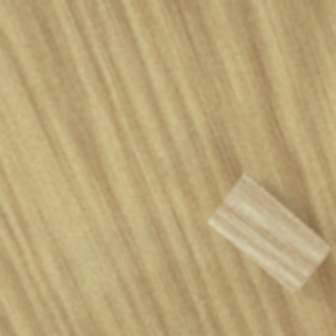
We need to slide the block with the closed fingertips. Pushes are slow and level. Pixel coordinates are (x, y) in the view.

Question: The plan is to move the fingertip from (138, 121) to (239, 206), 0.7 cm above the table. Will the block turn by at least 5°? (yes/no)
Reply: no
